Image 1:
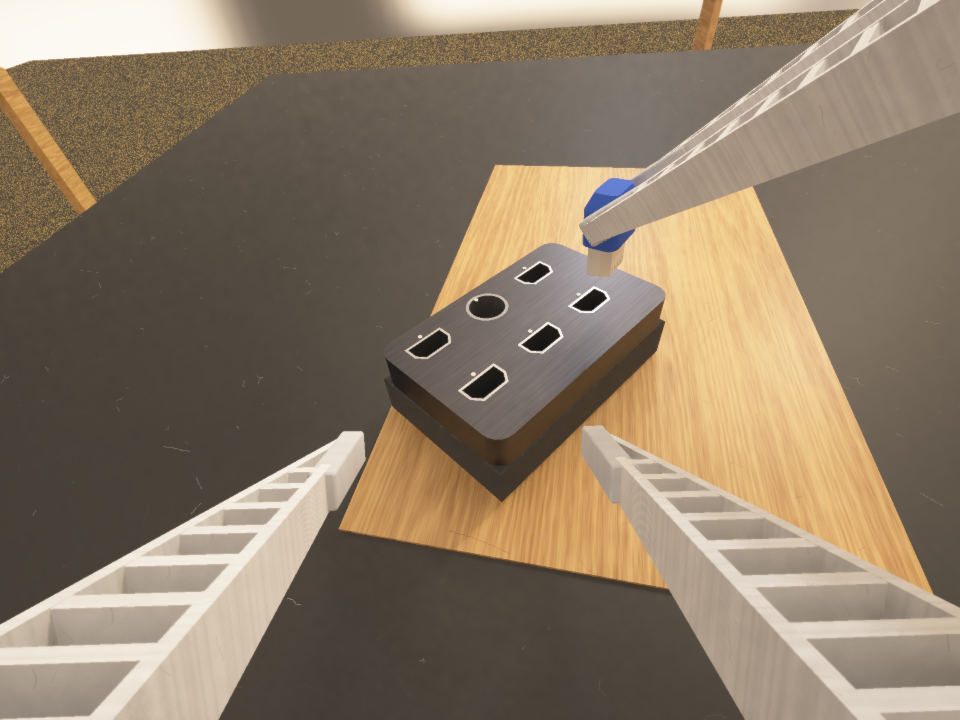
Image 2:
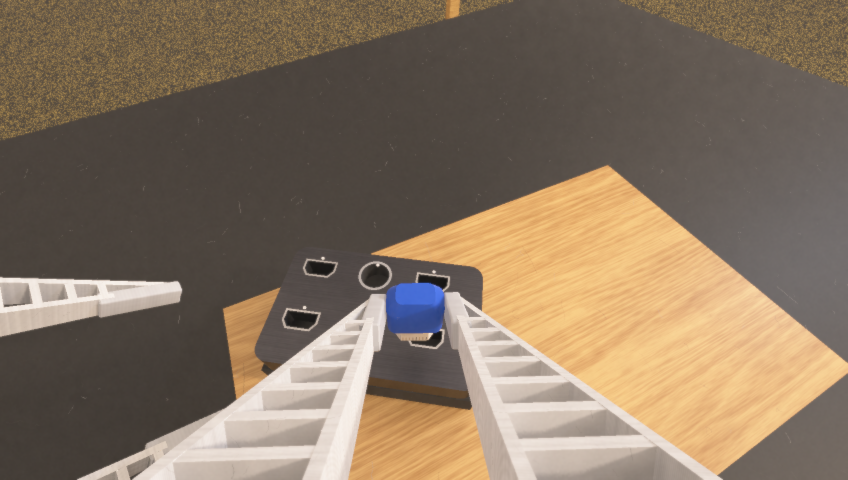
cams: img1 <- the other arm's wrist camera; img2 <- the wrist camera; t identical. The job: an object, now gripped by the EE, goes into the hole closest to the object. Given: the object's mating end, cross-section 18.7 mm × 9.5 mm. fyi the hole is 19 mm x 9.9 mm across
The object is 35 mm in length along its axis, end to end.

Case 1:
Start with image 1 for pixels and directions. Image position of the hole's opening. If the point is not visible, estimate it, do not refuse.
(591, 301)

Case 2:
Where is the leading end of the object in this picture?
(605, 266)

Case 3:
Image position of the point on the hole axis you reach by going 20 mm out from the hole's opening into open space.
(595, 266)

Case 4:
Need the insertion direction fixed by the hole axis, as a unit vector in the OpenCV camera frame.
[0.06, 0.70, 0.71]

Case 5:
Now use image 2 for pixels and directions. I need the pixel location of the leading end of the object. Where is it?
(414, 331)

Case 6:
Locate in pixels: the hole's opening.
(425, 337)

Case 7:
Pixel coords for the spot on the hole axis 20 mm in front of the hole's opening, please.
(425, 322)

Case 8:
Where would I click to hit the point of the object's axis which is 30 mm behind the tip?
(415, 300)

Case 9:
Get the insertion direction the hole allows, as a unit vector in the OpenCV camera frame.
[-0.01, 0.59, 0.80]

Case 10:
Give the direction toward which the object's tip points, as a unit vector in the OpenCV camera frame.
[-0.03, 0.64, 0.77]

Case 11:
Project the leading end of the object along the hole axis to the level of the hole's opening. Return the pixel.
(414, 349)

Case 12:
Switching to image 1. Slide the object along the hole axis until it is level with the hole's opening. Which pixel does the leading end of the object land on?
(598, 312)

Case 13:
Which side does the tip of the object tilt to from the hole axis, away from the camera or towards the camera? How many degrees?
towards, 2°

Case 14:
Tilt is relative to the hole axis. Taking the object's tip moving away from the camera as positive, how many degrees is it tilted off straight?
-2°

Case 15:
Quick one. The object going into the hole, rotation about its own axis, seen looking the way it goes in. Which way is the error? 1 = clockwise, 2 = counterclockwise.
2

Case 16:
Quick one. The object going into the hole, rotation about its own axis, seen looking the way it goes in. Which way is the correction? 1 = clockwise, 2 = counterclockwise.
1

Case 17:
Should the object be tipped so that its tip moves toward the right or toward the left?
Its tip should move toward the left.

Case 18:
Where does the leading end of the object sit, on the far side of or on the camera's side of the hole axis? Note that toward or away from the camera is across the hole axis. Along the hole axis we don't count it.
camera's side

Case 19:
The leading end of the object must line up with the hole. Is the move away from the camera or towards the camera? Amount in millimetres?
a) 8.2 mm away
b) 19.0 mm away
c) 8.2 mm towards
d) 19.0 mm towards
a

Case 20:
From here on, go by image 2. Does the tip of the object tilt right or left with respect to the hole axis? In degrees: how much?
left, 1°
